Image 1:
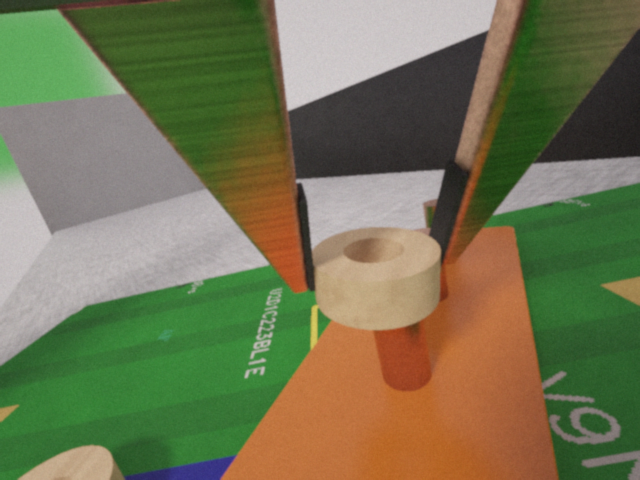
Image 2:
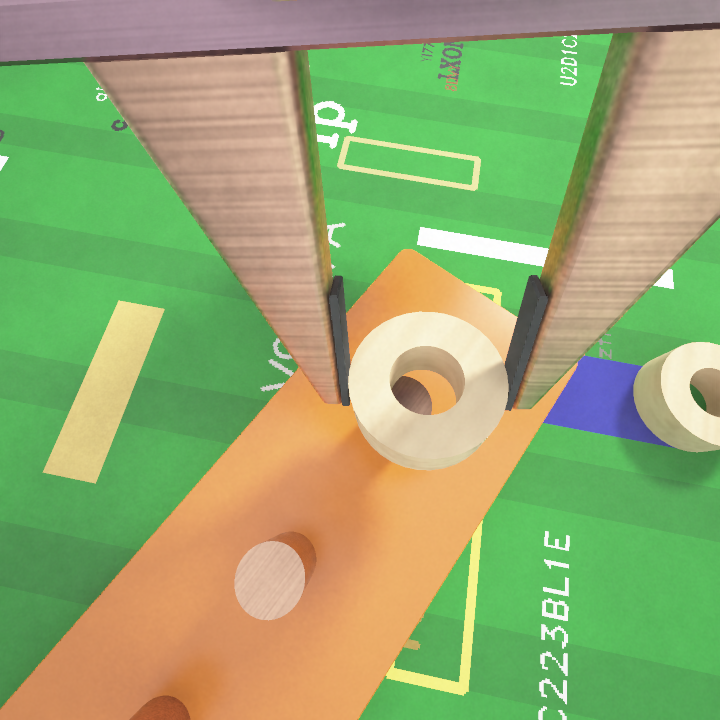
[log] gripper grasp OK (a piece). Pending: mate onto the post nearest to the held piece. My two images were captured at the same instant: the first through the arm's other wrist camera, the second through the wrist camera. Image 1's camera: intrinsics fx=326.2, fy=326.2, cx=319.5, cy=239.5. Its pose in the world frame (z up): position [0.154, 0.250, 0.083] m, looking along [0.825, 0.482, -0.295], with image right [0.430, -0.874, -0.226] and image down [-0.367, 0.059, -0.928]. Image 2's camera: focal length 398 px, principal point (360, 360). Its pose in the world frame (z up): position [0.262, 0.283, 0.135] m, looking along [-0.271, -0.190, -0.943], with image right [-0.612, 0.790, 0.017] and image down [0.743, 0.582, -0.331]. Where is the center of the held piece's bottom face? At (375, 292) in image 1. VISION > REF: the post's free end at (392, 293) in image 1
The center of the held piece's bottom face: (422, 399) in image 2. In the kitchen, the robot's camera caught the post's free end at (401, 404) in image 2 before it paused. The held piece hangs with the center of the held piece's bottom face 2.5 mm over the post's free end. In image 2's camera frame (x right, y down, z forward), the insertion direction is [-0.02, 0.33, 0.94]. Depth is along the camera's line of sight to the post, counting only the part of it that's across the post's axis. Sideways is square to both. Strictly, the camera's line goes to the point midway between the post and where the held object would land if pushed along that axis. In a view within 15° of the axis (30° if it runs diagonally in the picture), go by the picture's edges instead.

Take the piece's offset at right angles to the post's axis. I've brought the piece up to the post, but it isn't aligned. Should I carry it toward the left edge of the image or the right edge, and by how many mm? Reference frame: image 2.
The left edge, 4 mm
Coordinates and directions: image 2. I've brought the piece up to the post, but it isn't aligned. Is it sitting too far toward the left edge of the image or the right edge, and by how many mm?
The right edge, 4 mm
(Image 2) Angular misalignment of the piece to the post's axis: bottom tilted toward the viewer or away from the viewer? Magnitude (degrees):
2 degrees toward
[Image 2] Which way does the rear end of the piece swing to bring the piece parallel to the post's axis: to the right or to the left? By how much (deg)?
8 degrees right
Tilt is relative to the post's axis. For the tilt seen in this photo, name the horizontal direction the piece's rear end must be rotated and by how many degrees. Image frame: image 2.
Right, 8°
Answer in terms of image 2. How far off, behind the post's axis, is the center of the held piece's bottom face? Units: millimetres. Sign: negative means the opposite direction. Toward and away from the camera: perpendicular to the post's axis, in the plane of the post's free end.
+3
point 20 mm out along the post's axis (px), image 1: (380, 229)
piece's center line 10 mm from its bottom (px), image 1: (373, 261)
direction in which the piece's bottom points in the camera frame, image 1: [0.12, 0.92, 0.38]
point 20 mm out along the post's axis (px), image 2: (413, 383)
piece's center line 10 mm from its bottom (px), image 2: (425, 385)
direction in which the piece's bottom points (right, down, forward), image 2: [0.07, 0.42, 0.90]
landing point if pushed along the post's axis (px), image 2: (421, 402)
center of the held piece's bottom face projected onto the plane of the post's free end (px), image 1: (377, 299)
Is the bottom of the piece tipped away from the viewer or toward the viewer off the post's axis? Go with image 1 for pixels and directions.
away
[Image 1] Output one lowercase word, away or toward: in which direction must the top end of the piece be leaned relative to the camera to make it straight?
away
